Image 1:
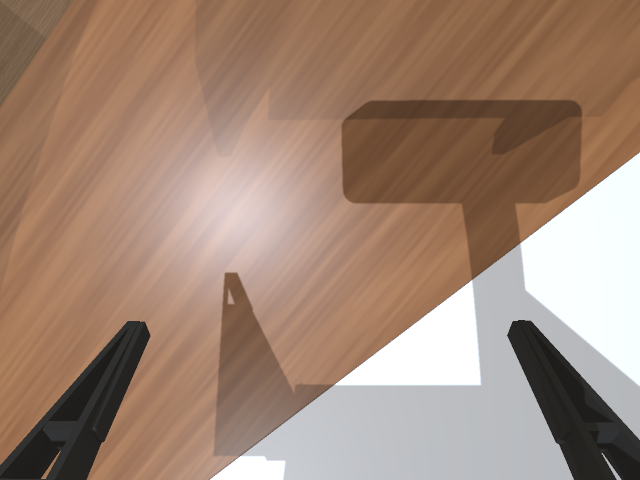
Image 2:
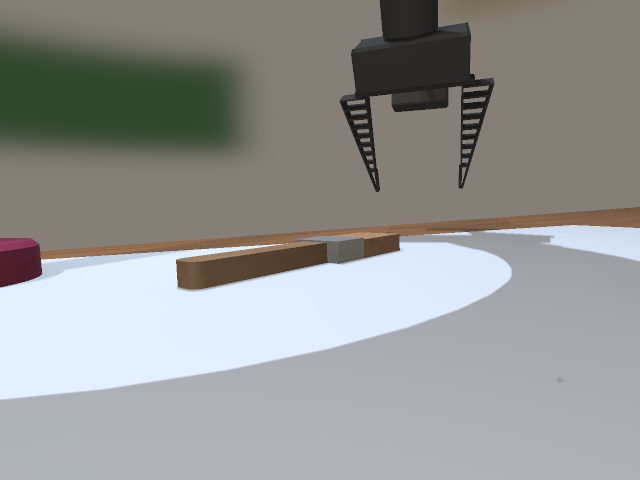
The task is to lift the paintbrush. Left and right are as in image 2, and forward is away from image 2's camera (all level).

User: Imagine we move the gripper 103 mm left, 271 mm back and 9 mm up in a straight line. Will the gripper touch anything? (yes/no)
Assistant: no
